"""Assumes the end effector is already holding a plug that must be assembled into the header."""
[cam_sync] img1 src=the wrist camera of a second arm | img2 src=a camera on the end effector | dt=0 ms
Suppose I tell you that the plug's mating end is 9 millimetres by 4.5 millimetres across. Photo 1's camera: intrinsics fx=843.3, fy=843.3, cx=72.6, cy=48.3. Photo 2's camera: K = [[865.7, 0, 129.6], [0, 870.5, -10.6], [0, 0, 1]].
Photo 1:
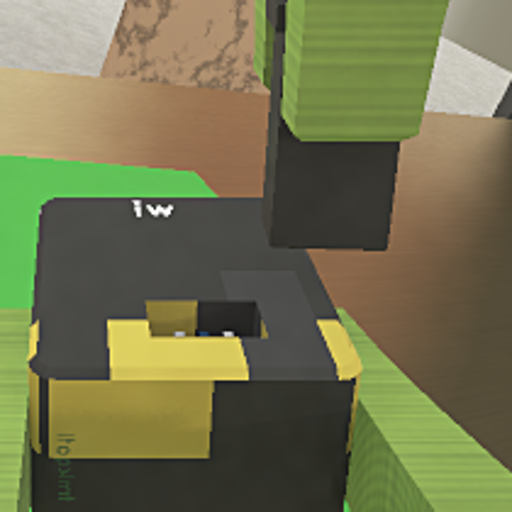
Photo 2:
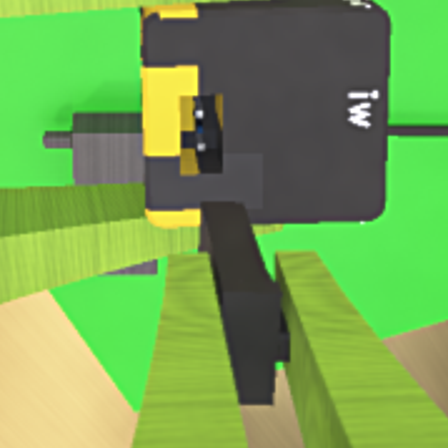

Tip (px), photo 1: (321, 236)
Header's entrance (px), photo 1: (204, 318)
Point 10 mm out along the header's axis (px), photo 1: (211, 209)
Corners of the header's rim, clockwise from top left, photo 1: (145, 300), (255, 300), (268, 337), (150, 337)
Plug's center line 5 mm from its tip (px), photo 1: (327, 180)
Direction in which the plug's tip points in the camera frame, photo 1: [0.00, 0.96, 0.29]
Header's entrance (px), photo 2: (201, 135)
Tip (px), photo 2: (219, 240)
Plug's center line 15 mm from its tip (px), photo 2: (240, 318)
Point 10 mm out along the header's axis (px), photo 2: (209, 170)
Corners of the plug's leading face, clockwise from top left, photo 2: (200, 199), (242, 200), (237, 279), (196, 278)
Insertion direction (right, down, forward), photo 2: [0.00, -0.19, 0.98]
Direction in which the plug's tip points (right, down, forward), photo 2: [-0.03, -0.19, 0.98]
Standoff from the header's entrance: 7 mm
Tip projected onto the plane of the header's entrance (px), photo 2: (213, 211)
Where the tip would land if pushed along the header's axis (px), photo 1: (314, 309)
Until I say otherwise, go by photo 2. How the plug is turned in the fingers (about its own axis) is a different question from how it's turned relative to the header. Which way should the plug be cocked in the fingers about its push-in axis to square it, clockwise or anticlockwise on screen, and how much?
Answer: anticlockwise, 4°
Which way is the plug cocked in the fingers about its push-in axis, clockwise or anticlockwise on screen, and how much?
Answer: clockwise, 4°
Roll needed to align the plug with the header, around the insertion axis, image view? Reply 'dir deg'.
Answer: ccw 4
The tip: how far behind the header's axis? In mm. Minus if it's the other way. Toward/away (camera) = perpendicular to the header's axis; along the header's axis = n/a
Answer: 9
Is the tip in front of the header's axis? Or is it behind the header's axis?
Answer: Behind
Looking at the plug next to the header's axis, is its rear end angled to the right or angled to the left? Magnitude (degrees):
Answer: Right, 1 degree
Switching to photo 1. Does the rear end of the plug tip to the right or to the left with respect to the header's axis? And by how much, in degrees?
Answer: 0 degrees
